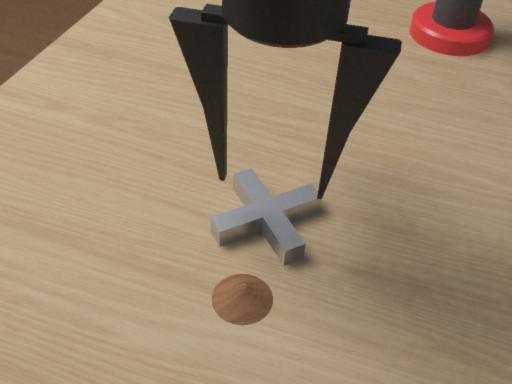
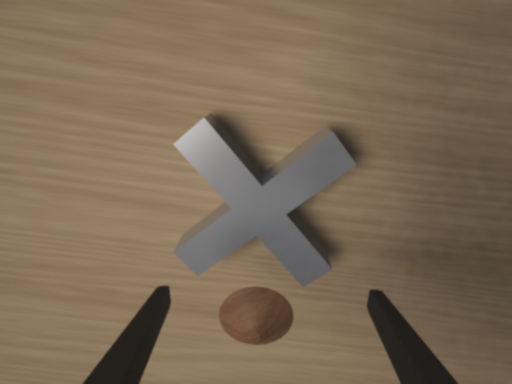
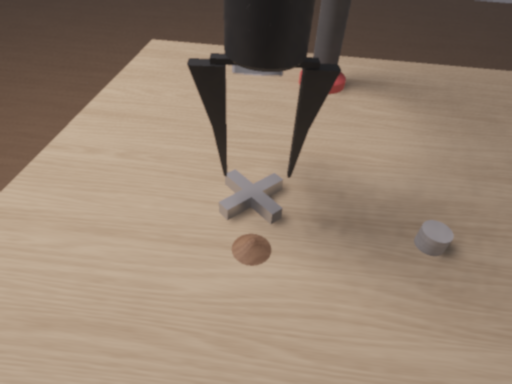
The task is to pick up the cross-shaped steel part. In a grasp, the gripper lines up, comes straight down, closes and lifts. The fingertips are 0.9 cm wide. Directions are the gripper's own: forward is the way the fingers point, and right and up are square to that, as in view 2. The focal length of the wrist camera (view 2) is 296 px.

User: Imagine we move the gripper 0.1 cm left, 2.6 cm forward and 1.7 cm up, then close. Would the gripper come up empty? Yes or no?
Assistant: Yes

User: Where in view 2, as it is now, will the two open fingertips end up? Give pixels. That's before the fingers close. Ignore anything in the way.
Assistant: (182, 214) and (349, 216)

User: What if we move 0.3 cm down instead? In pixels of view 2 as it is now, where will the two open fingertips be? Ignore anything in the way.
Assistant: (171, 300) and (366, 304)
